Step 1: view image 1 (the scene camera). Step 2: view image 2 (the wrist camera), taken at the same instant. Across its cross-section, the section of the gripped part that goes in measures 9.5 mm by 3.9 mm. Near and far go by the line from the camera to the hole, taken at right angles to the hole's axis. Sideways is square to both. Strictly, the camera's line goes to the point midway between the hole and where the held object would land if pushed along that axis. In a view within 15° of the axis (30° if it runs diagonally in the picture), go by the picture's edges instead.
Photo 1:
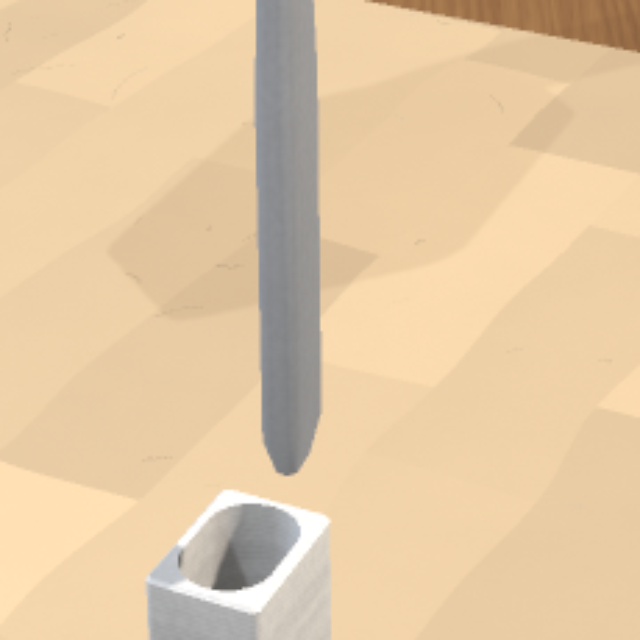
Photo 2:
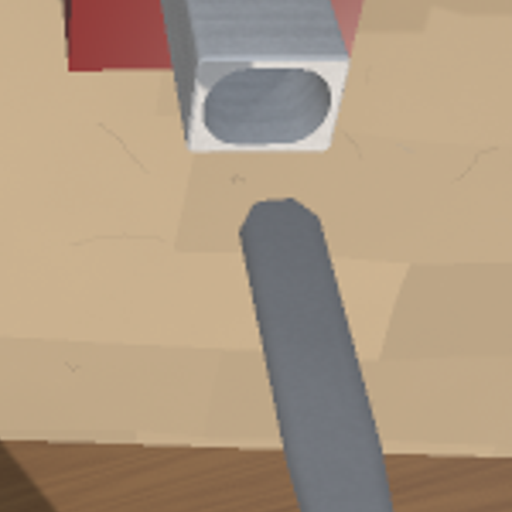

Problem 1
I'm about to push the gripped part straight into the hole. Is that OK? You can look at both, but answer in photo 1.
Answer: Not yet. Twist the gripped part 6° clockwise, as seen from its tail end. Shift the gripped part 5.5 mm left and 2.3 mm farther from the camera. Then push it straight in.
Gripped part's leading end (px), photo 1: (292, 459)
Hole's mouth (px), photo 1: (239, 546)
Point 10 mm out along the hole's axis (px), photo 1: (237, 461)
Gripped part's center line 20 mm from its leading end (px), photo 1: (289, 279)
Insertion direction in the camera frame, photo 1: [0.04, 0.93, 0.37]
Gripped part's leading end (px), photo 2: (274, 208)
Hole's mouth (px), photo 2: (266, 107)
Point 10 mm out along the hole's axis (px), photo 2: (278, 156)
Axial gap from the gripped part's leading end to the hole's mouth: 11.6 mm
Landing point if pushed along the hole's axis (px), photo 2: (261, 151)
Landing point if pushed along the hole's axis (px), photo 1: (294, 559)
